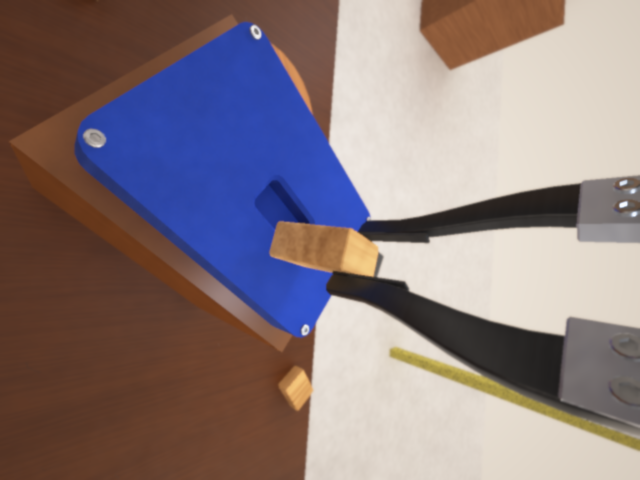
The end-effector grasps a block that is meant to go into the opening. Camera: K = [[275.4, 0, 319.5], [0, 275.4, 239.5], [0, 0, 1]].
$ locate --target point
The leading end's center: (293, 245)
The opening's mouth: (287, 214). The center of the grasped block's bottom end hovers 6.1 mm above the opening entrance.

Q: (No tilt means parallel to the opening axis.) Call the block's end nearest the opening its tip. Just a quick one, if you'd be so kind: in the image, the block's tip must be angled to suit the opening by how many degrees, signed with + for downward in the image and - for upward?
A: +5°
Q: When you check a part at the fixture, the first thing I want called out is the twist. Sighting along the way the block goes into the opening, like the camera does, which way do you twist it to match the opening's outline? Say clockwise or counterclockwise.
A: clockwise
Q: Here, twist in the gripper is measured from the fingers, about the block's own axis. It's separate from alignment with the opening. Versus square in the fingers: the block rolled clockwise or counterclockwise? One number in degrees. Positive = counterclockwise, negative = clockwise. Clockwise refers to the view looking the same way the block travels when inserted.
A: 26
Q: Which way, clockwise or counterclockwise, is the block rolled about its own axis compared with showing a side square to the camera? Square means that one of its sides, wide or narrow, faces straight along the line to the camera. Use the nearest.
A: Clockwise
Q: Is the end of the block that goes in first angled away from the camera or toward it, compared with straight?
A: toward
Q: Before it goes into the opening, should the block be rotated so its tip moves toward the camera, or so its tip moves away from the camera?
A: It should be rotated so its tip moves away from the camera.
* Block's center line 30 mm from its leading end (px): (349, 254)
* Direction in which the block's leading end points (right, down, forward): [-0.82, -0.11, 0.56]
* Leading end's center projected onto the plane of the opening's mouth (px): (285, 245)
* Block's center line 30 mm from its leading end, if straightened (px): (341, 249)
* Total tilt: 12 degrees
